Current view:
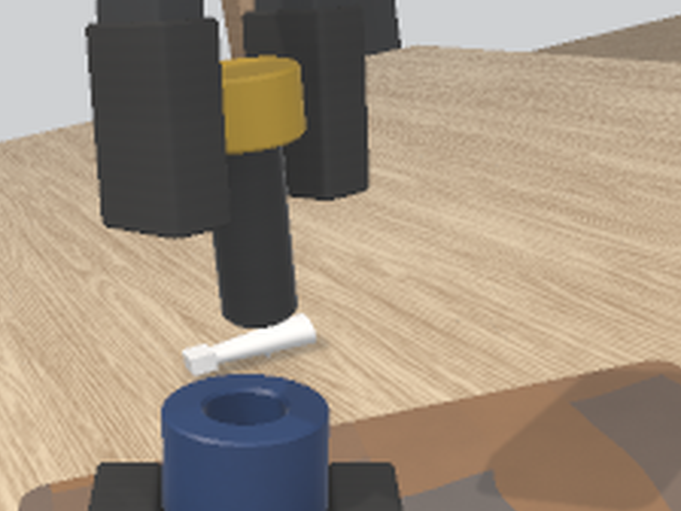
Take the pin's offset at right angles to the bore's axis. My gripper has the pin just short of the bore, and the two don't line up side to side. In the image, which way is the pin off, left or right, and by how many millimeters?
Right, 2.0 mm

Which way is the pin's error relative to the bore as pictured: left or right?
Right

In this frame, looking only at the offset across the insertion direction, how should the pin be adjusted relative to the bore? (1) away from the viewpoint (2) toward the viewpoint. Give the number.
2

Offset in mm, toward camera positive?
-4.0 mm

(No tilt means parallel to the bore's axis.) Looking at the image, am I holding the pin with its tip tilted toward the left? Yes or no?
No

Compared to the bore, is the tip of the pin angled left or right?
Right.

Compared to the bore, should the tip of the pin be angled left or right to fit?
Left.
